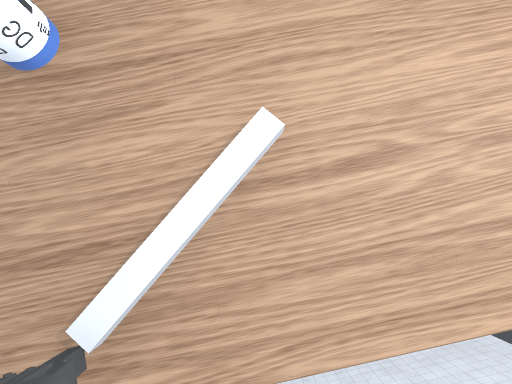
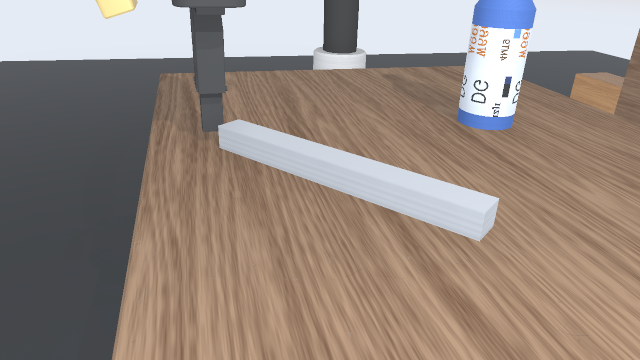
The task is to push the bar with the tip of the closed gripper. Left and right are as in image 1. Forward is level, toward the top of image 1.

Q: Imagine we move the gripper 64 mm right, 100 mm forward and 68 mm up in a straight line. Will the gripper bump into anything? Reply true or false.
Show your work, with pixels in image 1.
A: Path of the gripper's tip: (77, 358) to (125, 241)
Height above the table: 14 mm to 82 mm
After 4 mm, a finger hits the bar at (80, 345).
Answer: true
